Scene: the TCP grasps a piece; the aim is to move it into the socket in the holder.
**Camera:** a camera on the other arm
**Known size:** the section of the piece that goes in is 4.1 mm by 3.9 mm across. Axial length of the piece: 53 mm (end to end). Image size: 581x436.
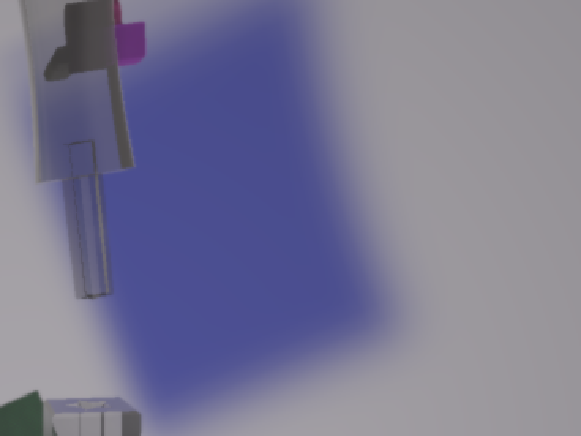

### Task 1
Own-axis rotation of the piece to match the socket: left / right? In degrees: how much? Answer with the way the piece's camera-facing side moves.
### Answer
0.0 degrees

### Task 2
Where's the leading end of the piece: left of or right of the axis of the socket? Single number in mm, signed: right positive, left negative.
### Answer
0.5

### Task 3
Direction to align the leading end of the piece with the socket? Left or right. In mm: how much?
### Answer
Left, 0.5 mm

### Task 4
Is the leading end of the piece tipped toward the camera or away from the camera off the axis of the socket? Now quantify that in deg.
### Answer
Away, 6.7 degrees

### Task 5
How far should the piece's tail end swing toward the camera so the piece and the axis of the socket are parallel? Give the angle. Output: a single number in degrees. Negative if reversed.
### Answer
-6.7

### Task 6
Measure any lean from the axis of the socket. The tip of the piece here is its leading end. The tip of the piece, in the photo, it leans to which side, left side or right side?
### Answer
right

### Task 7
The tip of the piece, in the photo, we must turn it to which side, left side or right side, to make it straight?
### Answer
left

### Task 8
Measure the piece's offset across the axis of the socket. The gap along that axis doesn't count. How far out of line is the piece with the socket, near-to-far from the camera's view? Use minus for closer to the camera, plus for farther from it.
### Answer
-2.3 mm

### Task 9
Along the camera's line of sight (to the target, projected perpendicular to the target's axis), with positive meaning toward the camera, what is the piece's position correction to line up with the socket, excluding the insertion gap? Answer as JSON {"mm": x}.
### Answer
{"mm": -2.3}

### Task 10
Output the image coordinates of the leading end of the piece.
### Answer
x=95, y=295

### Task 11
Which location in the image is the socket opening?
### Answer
x=89, y=404

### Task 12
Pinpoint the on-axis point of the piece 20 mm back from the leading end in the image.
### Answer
x=72, y=77

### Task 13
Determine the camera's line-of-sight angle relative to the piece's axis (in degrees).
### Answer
81.8 degrees

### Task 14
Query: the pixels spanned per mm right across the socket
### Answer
8.6

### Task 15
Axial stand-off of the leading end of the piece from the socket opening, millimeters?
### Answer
12.2 mm

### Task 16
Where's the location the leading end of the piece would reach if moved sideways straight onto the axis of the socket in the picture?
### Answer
x=90, y=295

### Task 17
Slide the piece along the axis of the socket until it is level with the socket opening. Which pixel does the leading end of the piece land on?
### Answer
x=93, y=408

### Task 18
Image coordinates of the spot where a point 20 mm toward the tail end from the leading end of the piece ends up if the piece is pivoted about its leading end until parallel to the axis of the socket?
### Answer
x=98, y=80
